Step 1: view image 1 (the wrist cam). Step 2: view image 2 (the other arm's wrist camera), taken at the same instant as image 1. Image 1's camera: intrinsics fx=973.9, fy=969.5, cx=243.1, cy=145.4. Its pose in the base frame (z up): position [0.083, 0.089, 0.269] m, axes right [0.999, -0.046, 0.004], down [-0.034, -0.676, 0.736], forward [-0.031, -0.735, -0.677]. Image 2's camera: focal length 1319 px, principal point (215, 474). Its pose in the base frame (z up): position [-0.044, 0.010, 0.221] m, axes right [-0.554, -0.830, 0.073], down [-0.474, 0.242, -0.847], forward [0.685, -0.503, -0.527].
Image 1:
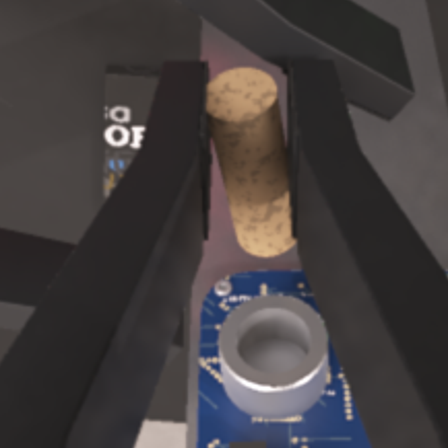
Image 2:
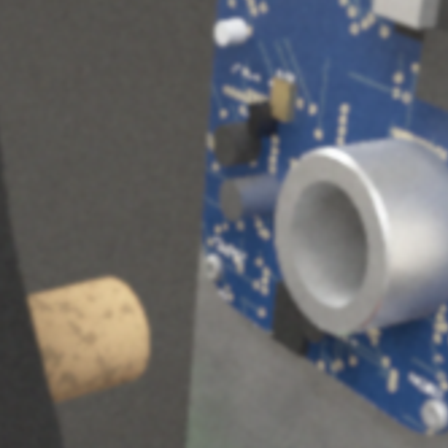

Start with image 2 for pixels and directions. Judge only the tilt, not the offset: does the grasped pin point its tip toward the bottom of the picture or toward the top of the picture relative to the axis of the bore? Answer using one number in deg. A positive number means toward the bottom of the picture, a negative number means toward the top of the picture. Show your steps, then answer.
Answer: Tip at (117, 330)
10 mm back along its center line: (48, 348)
If it were straight, that would be at (44, 345)
The difference has a component of 2.9 px toward the bottom of the picture
At about 8.53 px/mm, that's 2.9 / 8.53 = 0.3 mm
Its tail end leans asin(0.3 / 10) = 2° that way, so its tip points toward the top of the picture
Answer: -2

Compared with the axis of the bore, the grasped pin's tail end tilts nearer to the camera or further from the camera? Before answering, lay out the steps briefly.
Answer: If it were straight, the grasped pin would be seen about 62° from end-on
It's seen about 57° from end-on
Its tail end leans 62 - 57 = 5° nearer to the camera, so its tip points further from the camera
Answer: Nearer

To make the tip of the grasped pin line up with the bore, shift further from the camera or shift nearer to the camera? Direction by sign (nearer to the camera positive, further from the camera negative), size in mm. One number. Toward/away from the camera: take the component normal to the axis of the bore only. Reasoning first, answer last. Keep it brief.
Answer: Image 2: tip at (117, 330), bore at (327, 244)
Image 1: tip at (268, 230), bore at (273, 339)
Let g be the gap along the axis, d the offset away from image 2's camera, and s the offset downward in image 2
s ≈ 5.2 mm
In image 2 it looks 26.9 mm out along the axis: 0.8 g + 0.6 d - 0.01 s = 26.9
In image 1 it looks 0.0 mm across the axis (right is positive): 0.89 d - 0.46 s = 0.0
Solving: g = 31.7 mm, d = 2.7 mm
Answer: +2.7
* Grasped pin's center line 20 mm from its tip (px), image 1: (254, 166)
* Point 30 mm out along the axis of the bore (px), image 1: (269, 259)
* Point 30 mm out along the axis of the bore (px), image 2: (132, 282)
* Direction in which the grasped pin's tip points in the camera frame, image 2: [0.77, -0.28, 0.58]
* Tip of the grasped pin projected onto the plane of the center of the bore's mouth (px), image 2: (323, 285)
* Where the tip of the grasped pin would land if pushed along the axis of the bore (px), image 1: (272, 316)
